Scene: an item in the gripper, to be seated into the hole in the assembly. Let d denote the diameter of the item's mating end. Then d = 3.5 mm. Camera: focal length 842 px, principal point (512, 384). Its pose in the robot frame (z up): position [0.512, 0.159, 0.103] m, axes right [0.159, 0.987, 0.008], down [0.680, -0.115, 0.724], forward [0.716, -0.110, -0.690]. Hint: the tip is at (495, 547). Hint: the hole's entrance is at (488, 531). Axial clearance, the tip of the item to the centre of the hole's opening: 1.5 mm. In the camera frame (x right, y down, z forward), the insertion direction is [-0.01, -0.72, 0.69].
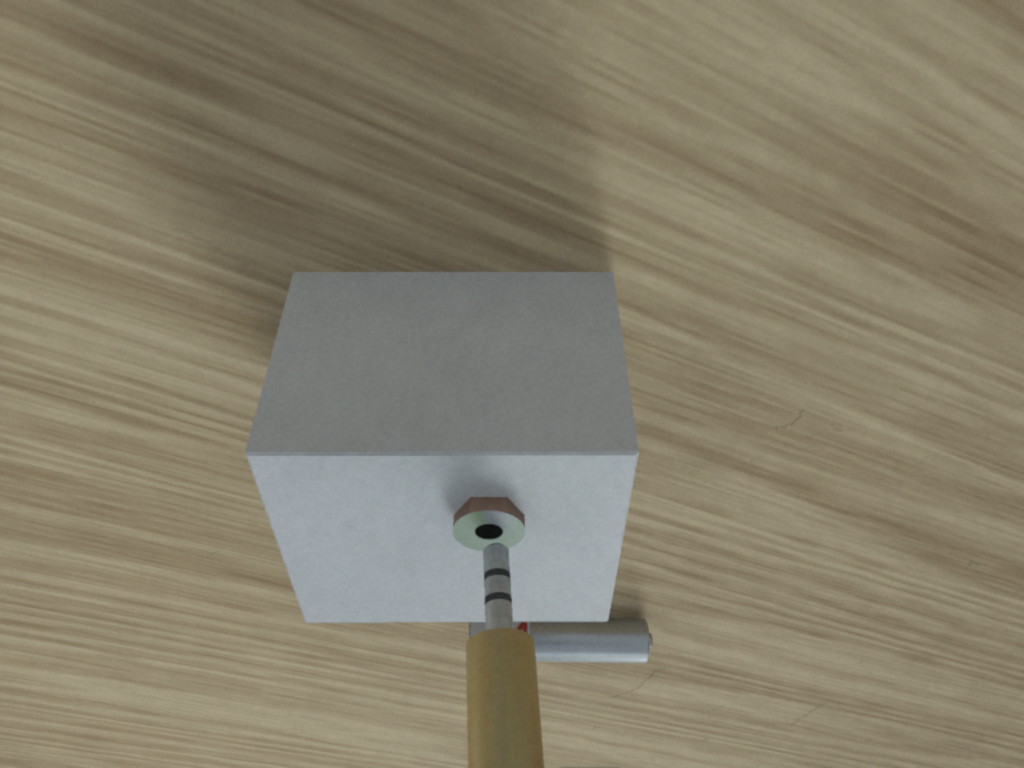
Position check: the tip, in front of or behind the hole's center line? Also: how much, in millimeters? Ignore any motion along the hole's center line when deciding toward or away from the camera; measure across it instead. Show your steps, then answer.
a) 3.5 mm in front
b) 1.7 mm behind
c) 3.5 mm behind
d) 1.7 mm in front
Tip at (495, 547), hole at (488, 531)
Gap along the axis ≈ 1.5 mm
Pushed straight in, it lands at (495, 538)
Its miss has a component of 7.1 px away from the viewer
Scale that way ≈ 4.1 px/mm
Offset = 7.1 / 4.1 = 1.7 mm
So: b

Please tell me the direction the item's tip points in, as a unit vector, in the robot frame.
[-0.01, -0.04, -1.00]

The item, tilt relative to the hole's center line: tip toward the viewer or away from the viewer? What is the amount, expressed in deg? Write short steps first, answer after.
Tip at (495, 547)
20 mm back along its center line: (502, 691)
If it were straight, that would be at (494, 691)
The difference has a component of 0.2 px away from the viewer
At about 3.56 px/mm, that's 0.2 / 3.56 = 0.1 mm
Its back end leans asin(0.1 / 20) = 0° that way
So: 0°

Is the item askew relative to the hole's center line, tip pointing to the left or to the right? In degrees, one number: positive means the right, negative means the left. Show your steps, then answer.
Tip at (495, 547)
20 mm back along its center line: (502, 691)
If it were straight, that would be at (494, 691)
The difference has a component of 7.7 px to the right
At about 8.36 px/mm, that's 7.7 / 8.36 = 0.9 mm
Its back end leans asin(0.9 / 20) = 3° that way, so its tip points to the left
So: -3

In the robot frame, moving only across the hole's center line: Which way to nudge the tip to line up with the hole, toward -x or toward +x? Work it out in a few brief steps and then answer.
Move to the right ≈ -0.9 mm, along [0.18, 0.98, 0.00]
Move away from the viewer ≈ -1.7 mm, along [0.98, -0.18, 0.00]
x: -0.9 × 0.18 + -1.7 × 0.98 = -1.8 mm
So: -x

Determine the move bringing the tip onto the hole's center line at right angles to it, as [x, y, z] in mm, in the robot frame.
[-1.9, -0.6, 0.0]

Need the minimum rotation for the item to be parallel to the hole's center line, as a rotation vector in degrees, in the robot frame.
[3, -1, 0]
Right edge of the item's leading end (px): (504, 547)
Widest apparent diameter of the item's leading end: 18 px
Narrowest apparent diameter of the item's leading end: 10 px
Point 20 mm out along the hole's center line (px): (487, 673)
